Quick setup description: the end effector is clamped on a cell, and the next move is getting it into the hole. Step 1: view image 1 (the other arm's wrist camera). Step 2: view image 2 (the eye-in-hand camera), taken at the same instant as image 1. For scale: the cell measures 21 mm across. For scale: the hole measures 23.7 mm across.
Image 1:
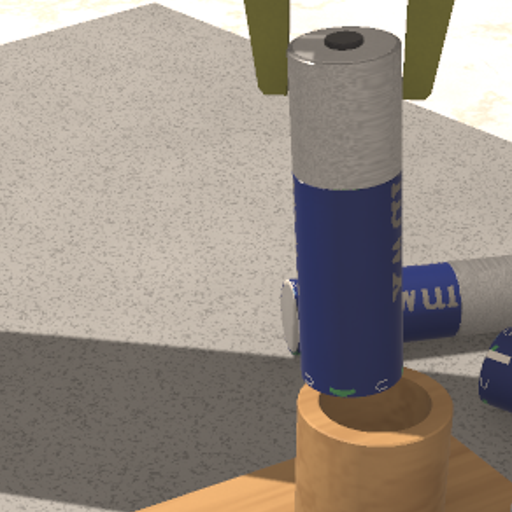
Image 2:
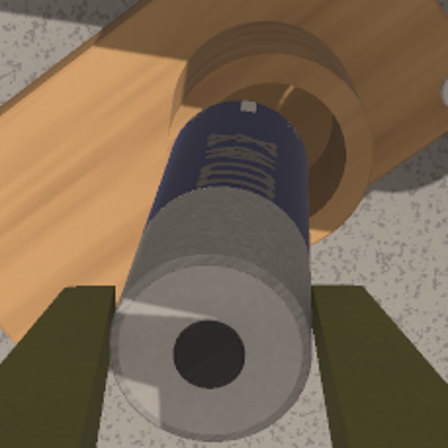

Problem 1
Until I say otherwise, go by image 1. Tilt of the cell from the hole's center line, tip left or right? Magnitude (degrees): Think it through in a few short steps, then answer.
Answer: Tip at [352, 372]
50 mm back along its center line: [346, 146]
If it were straight, that would be at [362, 147]
The difference has a component of 16.4 px left
At about 5.3 px/mm, that's 16.4 / 5.3 = 3.1 mm
Its rear end leans asin(3.1 / 50) = 4° that way, so its tip points right
Answer: 4° right
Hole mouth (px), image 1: [375, 401]
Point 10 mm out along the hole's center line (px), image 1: [377, 360]
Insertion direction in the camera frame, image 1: [0.01, 0.83, 0.56]
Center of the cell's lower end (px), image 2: [238, 167]
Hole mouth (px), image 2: [270, 157]
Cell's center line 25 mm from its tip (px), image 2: [230, 218]
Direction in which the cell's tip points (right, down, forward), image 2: [0.09, -0.35, 0.93]
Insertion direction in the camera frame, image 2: [0.03, -0.36, 0.93]
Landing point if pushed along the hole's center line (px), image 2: [237, 156]
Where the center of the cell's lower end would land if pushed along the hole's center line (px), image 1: [350, 399]
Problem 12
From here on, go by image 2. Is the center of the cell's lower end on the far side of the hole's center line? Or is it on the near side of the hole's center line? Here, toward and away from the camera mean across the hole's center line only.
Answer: Near side
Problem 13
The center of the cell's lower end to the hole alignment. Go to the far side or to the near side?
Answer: Far side
